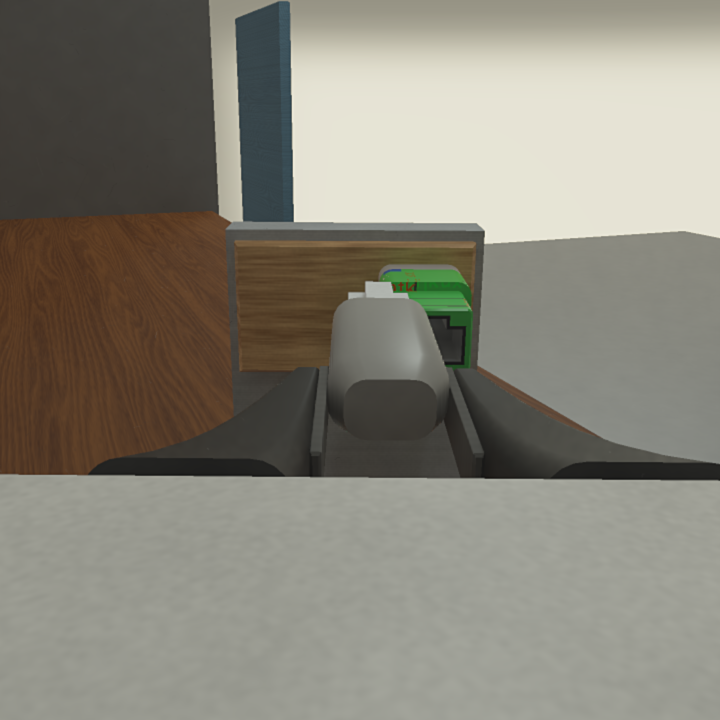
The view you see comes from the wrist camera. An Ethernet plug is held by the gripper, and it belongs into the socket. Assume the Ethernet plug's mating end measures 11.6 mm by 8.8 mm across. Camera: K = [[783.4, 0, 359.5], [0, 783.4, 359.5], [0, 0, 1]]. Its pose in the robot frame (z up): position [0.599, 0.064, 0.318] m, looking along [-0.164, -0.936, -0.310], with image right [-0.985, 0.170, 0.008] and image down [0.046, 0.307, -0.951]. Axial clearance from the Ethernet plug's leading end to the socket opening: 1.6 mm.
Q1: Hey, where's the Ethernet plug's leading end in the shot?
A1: x=377, y=308
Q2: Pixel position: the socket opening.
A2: x=432, y=345
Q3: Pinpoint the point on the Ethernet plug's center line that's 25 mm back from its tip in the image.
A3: x=382, y=345
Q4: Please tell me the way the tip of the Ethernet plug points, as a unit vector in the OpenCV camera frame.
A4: [-0.01, -0.31, 0.95]
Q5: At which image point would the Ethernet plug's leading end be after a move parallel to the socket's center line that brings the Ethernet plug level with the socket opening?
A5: x=377, y=306
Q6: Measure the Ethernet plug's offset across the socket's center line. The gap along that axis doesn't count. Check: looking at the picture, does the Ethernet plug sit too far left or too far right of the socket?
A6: Too far left
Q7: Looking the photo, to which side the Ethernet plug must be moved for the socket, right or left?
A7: Right
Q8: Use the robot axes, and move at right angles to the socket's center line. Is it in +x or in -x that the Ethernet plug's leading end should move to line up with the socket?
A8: -x
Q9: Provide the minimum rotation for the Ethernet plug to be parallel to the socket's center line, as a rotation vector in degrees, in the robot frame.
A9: [0, 0, 0]
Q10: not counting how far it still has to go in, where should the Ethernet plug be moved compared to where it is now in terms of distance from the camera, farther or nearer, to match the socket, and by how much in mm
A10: farther, 10.7 mm
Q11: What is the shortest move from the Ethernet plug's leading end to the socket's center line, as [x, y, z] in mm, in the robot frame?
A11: [-11.3, 1.8, -8.1]
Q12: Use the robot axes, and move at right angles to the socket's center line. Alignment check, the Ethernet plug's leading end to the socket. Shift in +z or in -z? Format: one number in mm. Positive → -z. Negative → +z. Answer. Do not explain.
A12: 8.1
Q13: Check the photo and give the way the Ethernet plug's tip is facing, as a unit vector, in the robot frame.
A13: [-0.16, -0.99, 0.00]
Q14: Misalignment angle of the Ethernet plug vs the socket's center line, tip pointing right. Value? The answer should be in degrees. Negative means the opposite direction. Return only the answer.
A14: 0.0
